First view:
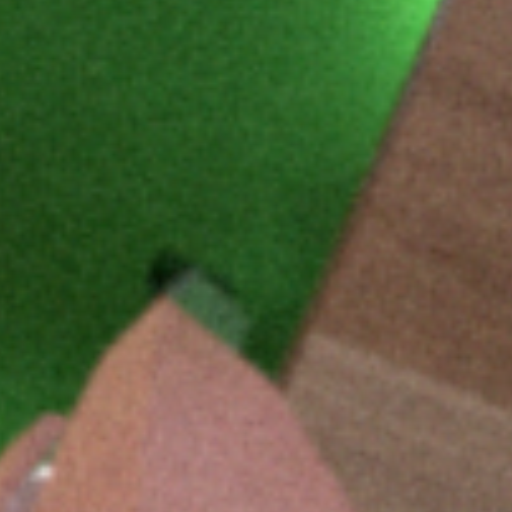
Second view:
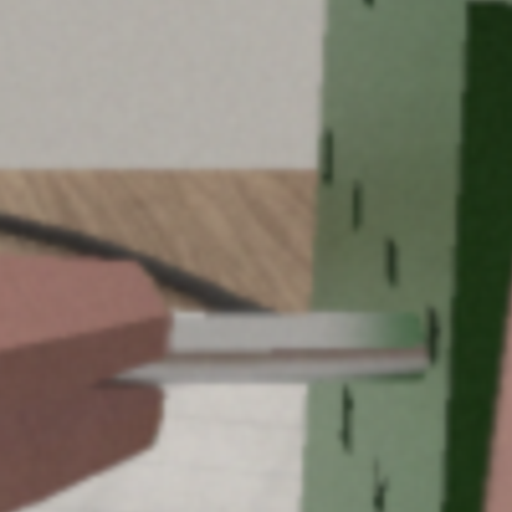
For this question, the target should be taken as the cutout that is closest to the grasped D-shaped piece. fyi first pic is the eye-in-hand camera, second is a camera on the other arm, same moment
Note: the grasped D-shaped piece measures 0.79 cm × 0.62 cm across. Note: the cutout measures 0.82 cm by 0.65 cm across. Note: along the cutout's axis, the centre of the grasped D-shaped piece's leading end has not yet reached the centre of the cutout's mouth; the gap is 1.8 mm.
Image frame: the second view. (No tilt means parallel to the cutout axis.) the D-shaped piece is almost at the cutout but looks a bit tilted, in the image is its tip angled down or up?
its tip is angled up.

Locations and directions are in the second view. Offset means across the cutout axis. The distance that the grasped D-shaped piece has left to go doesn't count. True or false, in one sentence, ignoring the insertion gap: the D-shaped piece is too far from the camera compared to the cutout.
False, it is not too far from the camera.

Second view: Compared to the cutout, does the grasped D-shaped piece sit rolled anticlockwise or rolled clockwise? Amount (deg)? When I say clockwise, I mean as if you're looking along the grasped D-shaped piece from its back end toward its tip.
21.2° clockwise

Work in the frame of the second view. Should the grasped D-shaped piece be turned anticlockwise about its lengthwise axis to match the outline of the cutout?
yes

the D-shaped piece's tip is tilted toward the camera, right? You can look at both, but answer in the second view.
no

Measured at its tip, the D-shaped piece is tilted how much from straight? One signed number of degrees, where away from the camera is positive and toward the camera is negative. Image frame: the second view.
+4.1°

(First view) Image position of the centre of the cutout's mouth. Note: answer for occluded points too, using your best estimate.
(188, 286)

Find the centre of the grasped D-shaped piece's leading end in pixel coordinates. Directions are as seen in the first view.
(206, 311)

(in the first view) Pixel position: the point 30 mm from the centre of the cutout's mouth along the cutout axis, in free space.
(96, 363)

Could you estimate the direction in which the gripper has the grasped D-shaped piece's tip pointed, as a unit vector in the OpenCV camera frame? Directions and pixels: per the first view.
[0.21, -0.03, 0.98]

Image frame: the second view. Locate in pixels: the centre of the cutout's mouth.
(432, 330)

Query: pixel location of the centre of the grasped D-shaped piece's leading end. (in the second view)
(420, 345)

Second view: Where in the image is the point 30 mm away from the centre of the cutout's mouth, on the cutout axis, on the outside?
(178, 327)

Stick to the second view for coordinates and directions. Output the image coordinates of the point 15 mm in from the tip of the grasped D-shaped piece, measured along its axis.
(294, 347)

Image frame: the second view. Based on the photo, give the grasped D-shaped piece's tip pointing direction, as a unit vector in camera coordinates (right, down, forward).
[0.98, 0.04, 0.21]

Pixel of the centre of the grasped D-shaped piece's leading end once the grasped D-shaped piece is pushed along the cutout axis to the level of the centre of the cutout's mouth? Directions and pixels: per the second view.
(436, 345)

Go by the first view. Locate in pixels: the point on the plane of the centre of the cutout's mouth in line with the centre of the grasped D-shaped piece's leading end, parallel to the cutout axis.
(211, 307)

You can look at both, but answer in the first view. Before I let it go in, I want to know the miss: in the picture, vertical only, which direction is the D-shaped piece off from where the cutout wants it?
Down
